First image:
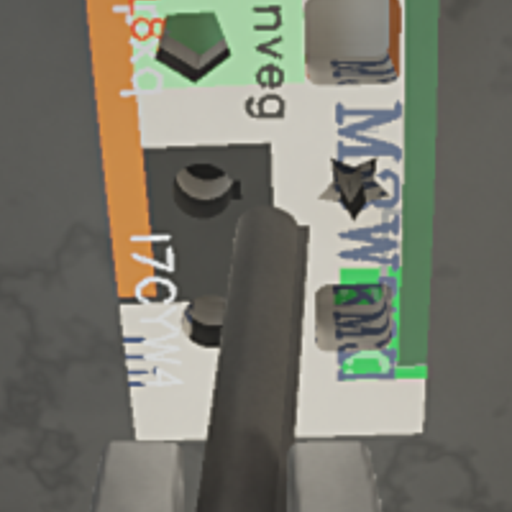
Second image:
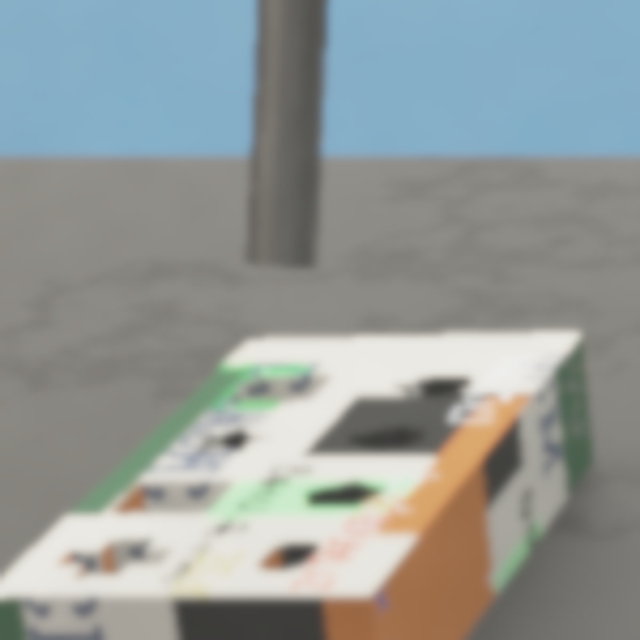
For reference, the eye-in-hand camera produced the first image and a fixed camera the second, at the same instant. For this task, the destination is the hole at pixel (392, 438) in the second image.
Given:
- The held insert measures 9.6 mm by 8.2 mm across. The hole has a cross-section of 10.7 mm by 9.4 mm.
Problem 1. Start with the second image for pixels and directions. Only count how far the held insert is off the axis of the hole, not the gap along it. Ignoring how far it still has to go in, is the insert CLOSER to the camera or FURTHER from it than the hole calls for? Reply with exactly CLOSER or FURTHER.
CLOSER

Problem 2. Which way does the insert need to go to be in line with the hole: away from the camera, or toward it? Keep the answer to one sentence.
It needs to go away from the camera.

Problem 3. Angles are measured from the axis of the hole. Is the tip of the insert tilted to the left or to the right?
The tip is tilted to the left.

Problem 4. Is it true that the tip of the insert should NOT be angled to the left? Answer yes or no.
yes

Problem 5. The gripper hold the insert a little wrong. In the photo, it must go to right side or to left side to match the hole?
Right side

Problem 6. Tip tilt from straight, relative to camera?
13° toward the camera.
